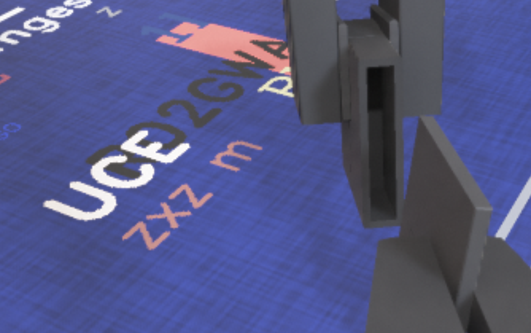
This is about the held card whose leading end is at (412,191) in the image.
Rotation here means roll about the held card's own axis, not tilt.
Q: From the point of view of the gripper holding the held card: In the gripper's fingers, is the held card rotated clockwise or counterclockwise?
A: clockwise
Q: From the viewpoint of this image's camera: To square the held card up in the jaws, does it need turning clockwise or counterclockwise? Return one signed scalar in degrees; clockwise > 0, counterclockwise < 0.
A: -7
